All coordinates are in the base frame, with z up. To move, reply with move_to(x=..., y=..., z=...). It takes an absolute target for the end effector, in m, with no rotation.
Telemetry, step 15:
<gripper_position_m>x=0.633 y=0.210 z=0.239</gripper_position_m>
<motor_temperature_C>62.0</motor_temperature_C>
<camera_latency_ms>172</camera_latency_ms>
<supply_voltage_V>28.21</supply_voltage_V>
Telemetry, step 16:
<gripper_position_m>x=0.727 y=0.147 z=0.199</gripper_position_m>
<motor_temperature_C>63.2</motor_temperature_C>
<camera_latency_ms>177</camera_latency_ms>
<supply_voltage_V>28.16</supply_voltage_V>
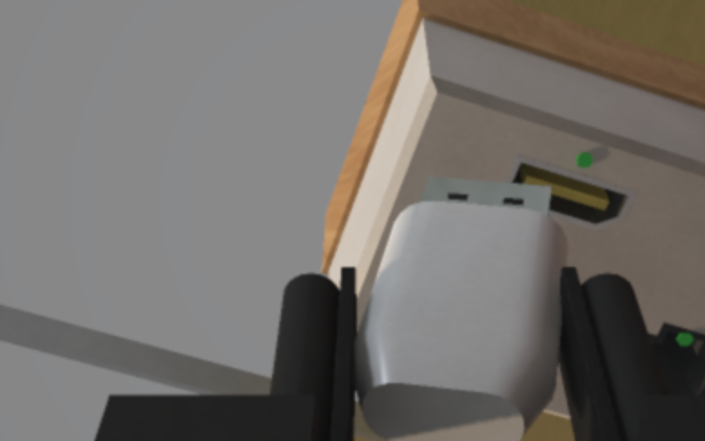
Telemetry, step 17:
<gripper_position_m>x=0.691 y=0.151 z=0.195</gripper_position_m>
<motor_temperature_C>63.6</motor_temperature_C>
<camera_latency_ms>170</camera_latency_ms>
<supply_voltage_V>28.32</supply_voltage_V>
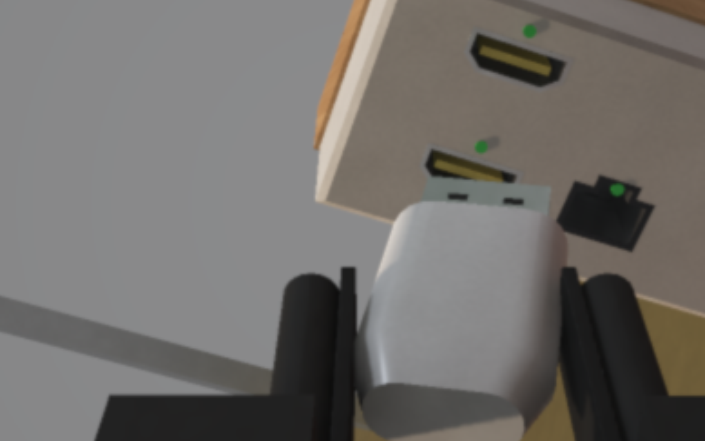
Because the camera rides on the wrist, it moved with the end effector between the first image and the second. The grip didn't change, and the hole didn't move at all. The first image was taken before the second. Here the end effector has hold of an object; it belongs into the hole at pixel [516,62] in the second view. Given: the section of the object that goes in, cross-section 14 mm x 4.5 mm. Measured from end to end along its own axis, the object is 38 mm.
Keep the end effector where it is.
move_to(x=0.691, y=0.151, z=0.195)

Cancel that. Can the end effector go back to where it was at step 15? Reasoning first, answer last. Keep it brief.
Now at x=0.691 y=0.151 z=0.195
Move by x=-0.058 y=0.059 z=0.044
x: 0.691 - 0.058 = 0.633
y: 0.151 + 0.059 = 0.210
z: 0.195 + 0.044 = 0.239
Final answer: move_to(x=0.633, y=0.210, z=0.239)
